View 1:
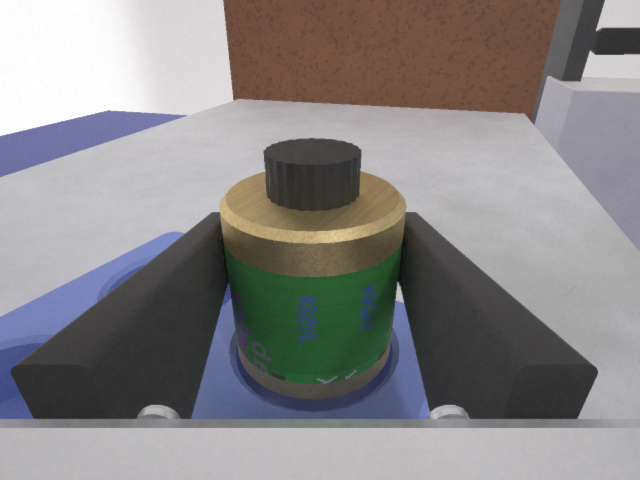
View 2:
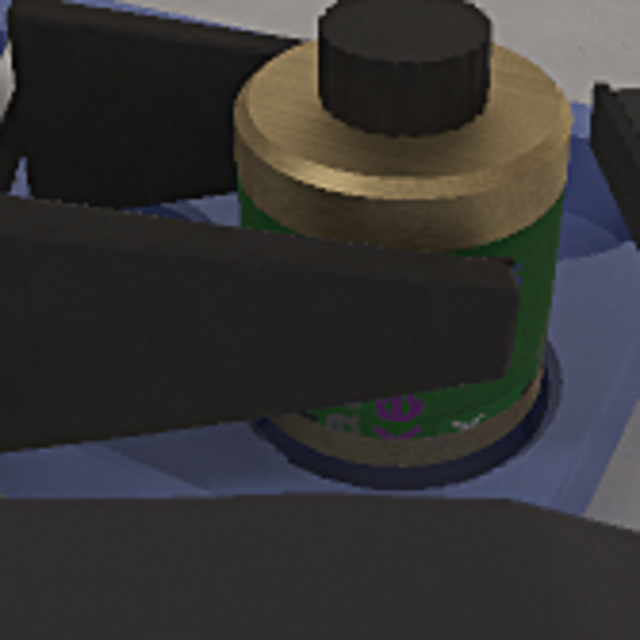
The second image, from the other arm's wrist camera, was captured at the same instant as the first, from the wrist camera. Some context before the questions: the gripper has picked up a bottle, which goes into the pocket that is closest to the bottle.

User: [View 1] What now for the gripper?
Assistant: It's lined up and straight, so push it straight in.
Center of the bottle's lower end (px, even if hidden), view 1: [314, 340]
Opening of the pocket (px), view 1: [314, 340]
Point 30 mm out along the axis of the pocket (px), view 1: [313, 267]
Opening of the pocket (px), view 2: [398, 371]
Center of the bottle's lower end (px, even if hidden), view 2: [394, 370]
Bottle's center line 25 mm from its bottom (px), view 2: [399, 256]
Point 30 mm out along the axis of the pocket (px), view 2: [403, 232]
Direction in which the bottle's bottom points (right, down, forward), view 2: [0.05, 0.88, 0.47]
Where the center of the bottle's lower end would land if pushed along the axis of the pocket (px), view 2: [394, 370]
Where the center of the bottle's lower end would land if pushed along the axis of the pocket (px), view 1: [314, 341]
